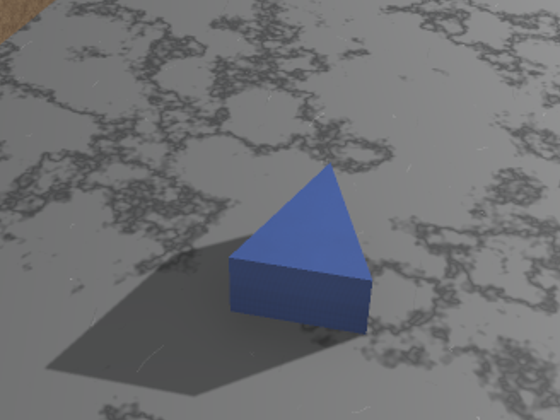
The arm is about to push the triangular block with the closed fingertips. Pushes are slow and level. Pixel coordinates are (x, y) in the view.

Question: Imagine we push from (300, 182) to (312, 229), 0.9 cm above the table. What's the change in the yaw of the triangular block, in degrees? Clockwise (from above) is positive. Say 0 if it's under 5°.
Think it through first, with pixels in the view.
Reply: In the view, it goes mostly down.
The center of mass is at (309, 257). Projected to the push's height, it's at (308, 273).
The push's line passes right of the center of mass.
Pushing down, right of the center of mass, turns it clockwise.
Answer: 13
